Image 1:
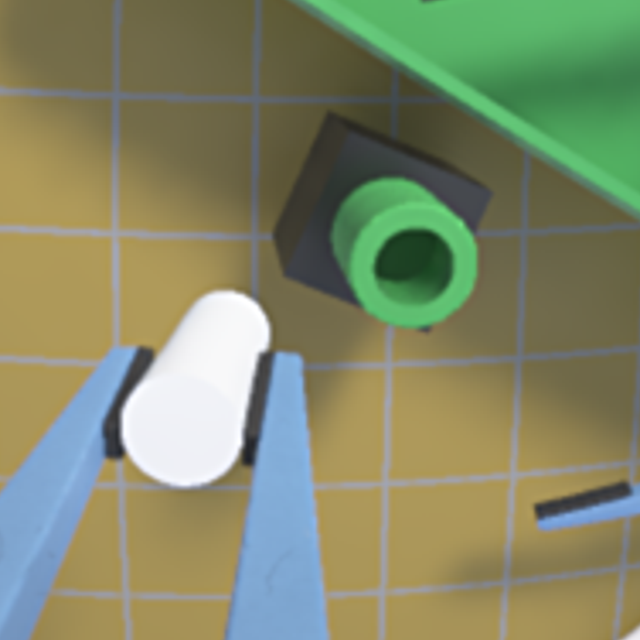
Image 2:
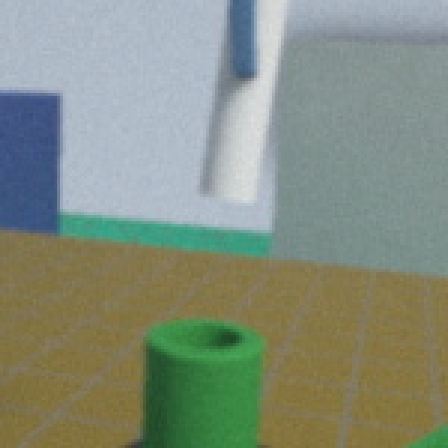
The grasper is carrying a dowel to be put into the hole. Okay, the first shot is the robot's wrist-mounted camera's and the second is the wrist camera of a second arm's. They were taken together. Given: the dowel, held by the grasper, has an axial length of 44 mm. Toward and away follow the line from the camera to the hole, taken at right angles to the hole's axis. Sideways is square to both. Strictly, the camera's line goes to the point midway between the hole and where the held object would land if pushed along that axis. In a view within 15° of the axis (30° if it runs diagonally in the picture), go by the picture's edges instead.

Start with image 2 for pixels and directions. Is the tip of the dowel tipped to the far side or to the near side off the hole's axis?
Near side
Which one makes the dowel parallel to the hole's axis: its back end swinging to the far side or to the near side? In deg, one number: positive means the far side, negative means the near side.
-5.4
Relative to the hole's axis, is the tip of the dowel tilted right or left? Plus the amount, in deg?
Left, 6.1°
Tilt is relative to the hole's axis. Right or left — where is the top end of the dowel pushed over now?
It is pushed over to the right.
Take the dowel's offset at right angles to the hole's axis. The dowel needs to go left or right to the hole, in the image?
Left
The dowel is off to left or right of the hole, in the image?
Right
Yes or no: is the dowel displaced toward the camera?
No
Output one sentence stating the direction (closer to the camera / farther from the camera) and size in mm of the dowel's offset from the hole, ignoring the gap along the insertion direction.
The dowel is 29.4 mm farther from the camera.
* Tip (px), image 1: (225, 333)
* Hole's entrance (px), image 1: (414, 267)
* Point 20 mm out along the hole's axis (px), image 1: (441, 301)
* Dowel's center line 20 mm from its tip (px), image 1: (209, 370)
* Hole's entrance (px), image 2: (205, 336)
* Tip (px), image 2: (226, 198)
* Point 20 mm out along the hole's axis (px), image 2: (211, 220)
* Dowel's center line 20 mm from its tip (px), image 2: (242, 100)
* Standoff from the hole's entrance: 19.5 mm
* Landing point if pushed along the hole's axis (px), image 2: (221, 290)
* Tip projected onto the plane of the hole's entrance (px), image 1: (223, 295)
